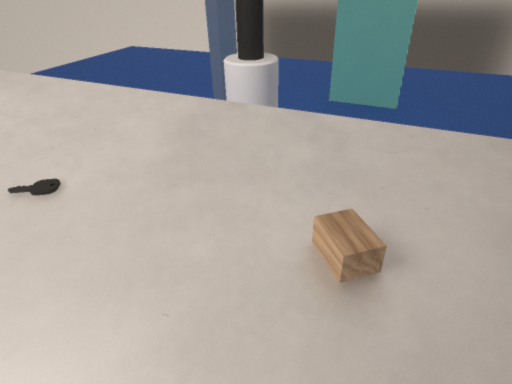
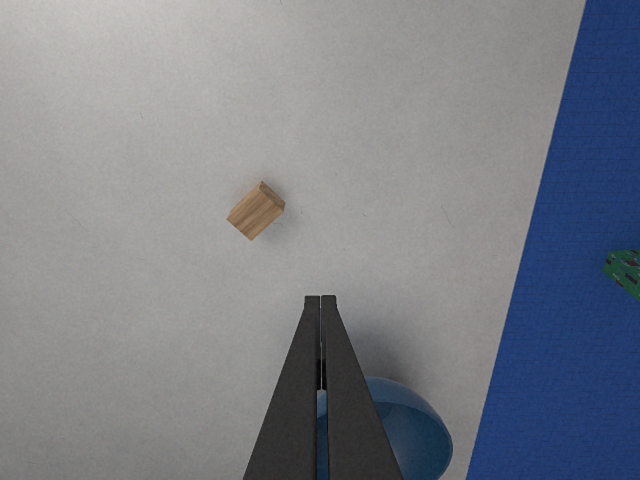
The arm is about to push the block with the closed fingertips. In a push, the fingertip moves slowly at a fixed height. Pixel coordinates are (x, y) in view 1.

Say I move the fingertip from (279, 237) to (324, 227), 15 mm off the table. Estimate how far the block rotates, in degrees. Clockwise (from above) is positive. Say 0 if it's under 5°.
27
